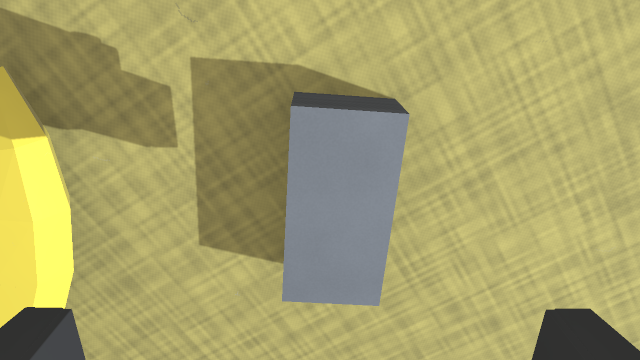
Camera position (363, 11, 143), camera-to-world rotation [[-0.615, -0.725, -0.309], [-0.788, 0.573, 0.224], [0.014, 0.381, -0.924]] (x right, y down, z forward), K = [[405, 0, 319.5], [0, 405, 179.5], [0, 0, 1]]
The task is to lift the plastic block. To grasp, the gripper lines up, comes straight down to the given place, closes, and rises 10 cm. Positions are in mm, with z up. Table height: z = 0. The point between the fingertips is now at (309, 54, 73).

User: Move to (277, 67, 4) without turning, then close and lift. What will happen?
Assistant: It's held firmly, and lifts cleanly.

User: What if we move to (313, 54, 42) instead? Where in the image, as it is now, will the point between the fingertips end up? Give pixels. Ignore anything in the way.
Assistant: (303, 255)

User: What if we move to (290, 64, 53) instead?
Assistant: (324, 347)

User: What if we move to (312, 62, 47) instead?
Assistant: (285, 282)

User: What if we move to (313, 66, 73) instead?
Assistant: (258, 358)

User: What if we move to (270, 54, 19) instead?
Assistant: (375, 297)
